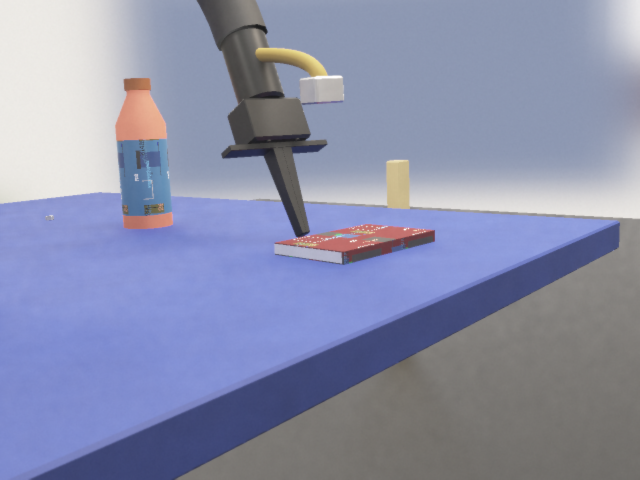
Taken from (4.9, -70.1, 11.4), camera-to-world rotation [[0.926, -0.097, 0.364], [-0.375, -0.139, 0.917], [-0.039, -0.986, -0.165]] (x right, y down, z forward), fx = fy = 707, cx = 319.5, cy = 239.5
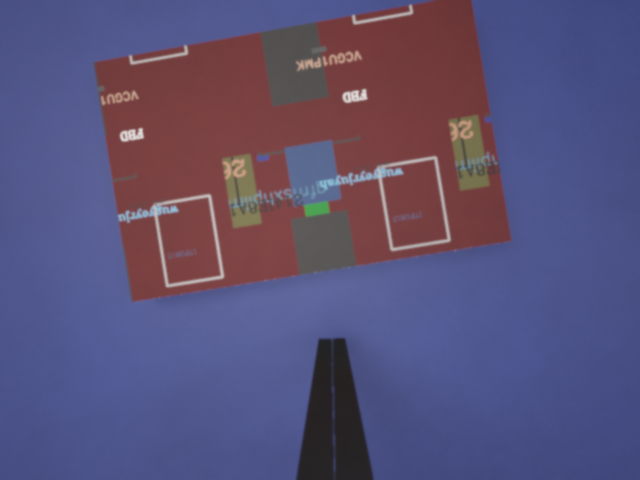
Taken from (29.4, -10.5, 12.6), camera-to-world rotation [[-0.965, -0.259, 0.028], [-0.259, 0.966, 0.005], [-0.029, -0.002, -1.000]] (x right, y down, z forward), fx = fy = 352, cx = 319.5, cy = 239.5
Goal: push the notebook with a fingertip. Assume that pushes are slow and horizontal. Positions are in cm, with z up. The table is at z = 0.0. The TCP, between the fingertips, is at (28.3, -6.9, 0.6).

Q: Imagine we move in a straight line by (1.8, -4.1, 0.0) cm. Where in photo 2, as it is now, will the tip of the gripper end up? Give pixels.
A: (313, 220)

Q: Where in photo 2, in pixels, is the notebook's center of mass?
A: (300, 154)

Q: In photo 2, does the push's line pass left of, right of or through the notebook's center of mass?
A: Through it

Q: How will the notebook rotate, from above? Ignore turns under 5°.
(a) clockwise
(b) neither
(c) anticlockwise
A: b

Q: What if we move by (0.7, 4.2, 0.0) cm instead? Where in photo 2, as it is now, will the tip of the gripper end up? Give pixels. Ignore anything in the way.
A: (280, 463)
